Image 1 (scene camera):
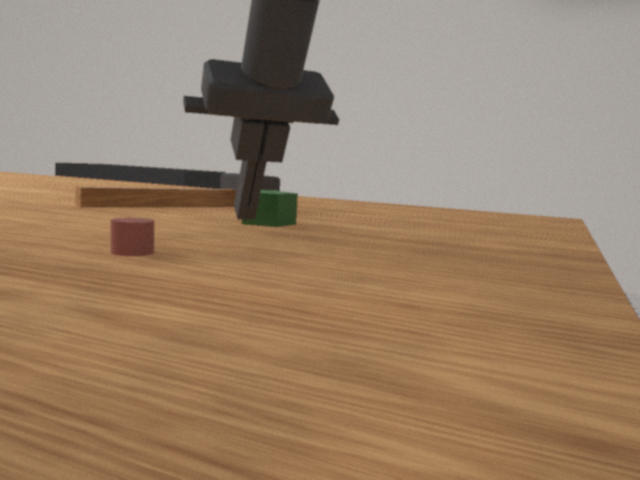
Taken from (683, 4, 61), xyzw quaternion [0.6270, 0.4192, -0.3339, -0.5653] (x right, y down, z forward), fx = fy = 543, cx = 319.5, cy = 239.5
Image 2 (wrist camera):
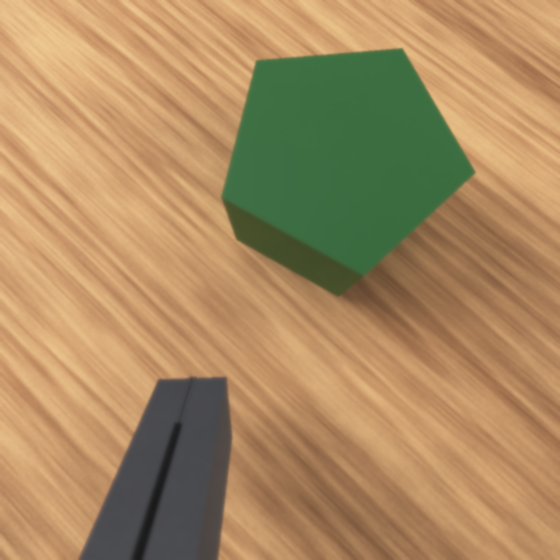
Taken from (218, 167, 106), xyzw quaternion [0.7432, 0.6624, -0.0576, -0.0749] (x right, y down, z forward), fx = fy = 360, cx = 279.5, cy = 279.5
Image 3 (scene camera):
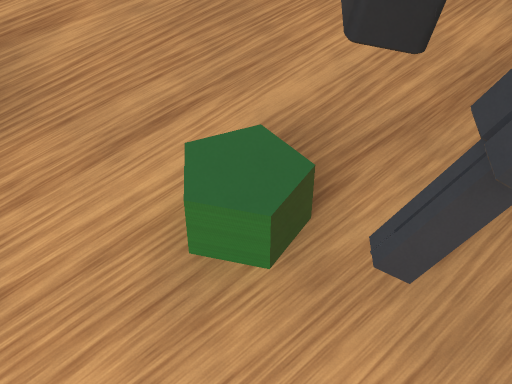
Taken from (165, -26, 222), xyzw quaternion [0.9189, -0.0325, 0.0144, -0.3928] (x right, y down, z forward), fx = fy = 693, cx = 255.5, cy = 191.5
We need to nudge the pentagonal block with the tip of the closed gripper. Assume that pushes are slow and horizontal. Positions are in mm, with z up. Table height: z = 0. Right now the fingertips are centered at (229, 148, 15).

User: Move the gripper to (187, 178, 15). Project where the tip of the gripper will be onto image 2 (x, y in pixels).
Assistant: (300, 227)

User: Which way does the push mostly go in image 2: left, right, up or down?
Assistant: up

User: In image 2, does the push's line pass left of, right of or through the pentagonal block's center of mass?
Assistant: Through it

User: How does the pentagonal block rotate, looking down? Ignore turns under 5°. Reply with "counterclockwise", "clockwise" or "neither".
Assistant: neither
